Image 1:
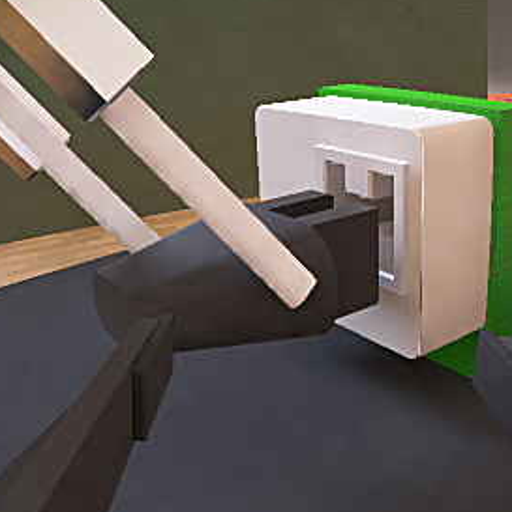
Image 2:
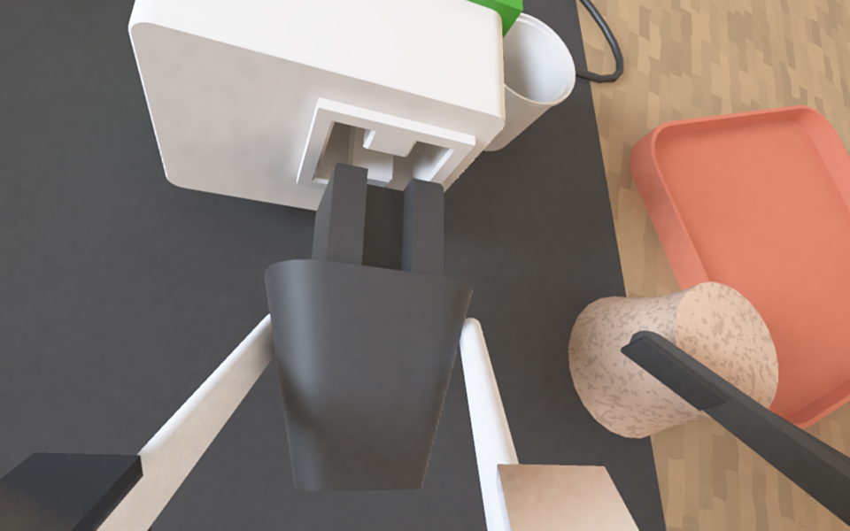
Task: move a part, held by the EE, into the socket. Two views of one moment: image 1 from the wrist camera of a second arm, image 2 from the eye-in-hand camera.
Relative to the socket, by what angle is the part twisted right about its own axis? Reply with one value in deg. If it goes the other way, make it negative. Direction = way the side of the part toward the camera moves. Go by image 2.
0

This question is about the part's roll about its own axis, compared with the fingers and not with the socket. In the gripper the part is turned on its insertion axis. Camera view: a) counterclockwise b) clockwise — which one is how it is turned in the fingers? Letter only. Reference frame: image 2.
b

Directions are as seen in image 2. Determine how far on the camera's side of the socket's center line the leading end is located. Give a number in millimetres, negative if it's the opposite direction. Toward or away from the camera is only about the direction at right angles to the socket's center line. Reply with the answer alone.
-7.5

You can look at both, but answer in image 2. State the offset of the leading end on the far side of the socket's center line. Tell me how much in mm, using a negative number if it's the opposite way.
+7.5

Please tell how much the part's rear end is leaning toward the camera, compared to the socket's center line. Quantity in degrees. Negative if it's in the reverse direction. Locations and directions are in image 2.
0

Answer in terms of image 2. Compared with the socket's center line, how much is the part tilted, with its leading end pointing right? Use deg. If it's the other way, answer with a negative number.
0

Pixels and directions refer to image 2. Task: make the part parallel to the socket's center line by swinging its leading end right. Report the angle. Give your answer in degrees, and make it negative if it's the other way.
0

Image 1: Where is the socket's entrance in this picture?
(357, 217)

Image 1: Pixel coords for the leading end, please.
(347, 244)

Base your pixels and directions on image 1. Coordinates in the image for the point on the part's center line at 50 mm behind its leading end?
(213, 284)

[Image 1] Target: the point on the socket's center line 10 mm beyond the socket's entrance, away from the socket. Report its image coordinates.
(333, 224)

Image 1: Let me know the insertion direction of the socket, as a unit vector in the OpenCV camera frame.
[0.81, -0.25, 0.53]

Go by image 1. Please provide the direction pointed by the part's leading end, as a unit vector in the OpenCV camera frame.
[0.81, -0.25, 0.53]

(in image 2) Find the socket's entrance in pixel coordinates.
(378, 166)

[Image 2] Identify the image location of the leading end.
(376, 196)

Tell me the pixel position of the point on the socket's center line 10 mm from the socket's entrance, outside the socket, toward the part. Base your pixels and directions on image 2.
(376, 197)

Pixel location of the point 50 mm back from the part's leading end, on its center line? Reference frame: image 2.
(366, 362)

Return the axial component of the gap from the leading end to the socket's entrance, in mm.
5.9 mm

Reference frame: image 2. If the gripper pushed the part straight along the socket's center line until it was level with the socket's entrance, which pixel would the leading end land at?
(377, 178)

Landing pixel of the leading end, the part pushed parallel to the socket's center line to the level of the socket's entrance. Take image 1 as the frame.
(361, 240)

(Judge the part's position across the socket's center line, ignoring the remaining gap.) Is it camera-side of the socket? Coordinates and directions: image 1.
No.
